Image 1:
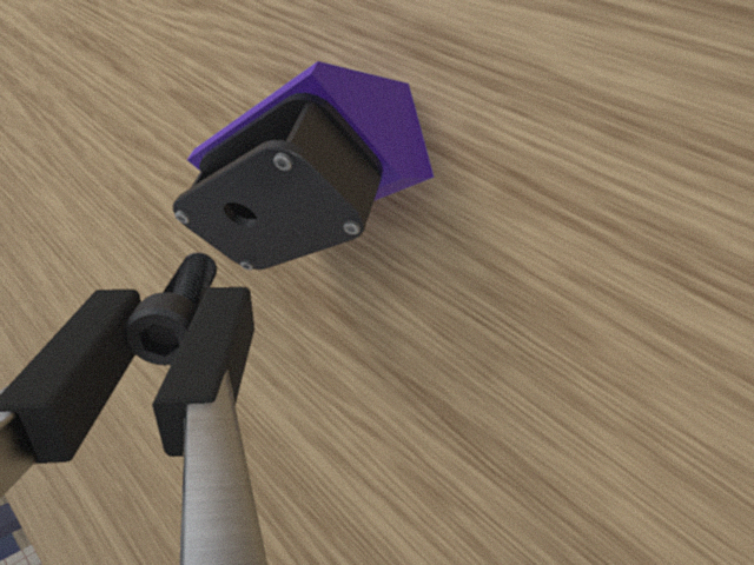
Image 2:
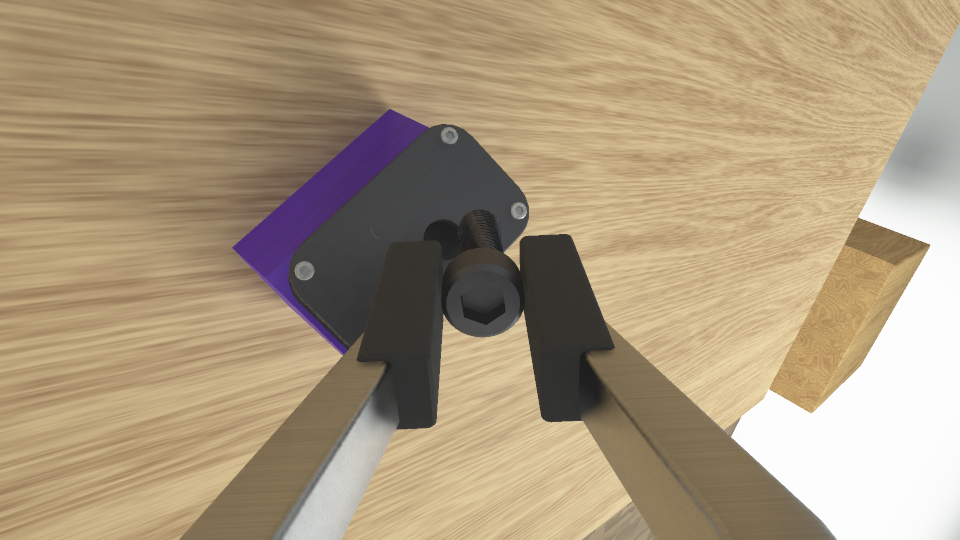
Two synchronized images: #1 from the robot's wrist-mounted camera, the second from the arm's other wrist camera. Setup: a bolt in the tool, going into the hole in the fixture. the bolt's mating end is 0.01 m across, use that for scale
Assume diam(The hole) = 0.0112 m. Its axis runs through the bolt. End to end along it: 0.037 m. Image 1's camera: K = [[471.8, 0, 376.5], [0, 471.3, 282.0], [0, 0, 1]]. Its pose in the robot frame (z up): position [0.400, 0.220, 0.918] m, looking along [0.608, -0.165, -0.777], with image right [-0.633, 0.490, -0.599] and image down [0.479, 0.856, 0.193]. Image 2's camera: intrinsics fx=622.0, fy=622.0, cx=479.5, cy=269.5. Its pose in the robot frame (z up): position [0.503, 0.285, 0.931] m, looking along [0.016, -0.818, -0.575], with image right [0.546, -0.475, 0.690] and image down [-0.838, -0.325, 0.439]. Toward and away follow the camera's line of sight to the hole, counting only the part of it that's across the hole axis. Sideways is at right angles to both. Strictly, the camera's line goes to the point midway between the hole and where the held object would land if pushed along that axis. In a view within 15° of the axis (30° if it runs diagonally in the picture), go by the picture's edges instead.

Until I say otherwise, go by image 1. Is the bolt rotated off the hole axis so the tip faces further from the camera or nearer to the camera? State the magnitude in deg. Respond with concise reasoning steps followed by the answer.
If it were straight, the bolt would be seen about 64° from end-on
It's seen about 30° from end-on
Its back end leans 64 - 30 = 34° nearer to the camera, so its tip points further from the camera
=> Further, 34°
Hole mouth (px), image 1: (240, 215)
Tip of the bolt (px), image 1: (200, 266)
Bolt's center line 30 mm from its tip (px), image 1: (169, 322)
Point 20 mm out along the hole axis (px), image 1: (213, 265)
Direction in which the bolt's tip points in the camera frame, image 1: [-0.09, -0.46, 0.88]
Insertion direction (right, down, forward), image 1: [0.24, -0.82, 0.53]
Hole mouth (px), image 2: (443, 239)
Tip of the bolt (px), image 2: (479, 228)
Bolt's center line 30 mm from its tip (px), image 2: (482, 286)
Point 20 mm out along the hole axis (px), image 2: (463, 228)
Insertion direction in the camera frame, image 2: [-0.29, 0.09, 0.95]
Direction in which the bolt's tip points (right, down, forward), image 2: [-0.02, -0.43, 0.90]
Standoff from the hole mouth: 21.6 mm
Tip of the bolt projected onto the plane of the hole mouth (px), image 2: (456, 240)
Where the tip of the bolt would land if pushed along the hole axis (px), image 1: (230, 212)
